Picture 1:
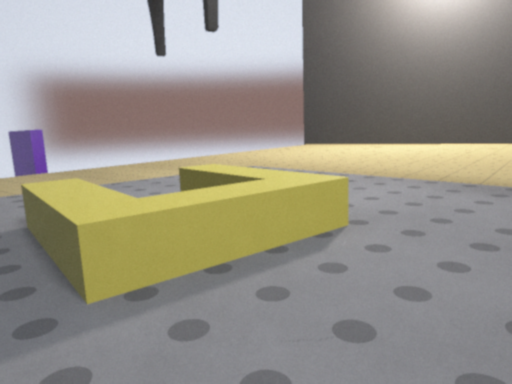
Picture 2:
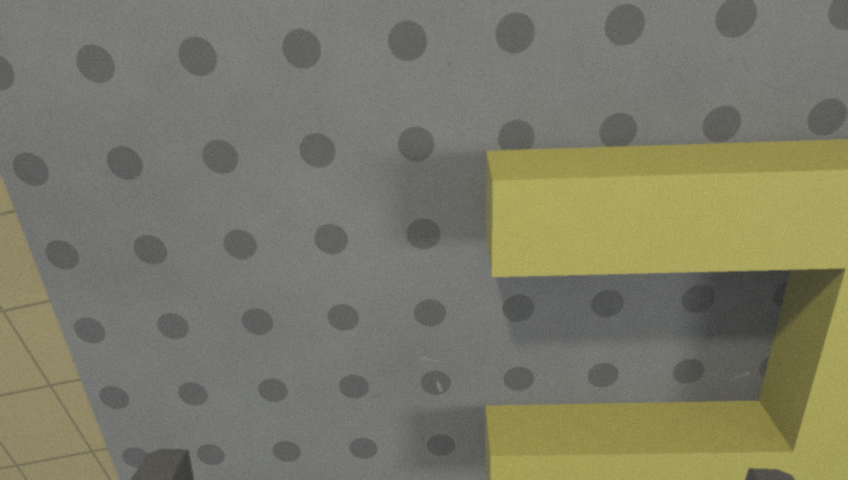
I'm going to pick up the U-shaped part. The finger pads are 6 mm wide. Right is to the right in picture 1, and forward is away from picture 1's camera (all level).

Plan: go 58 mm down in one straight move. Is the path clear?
Yes
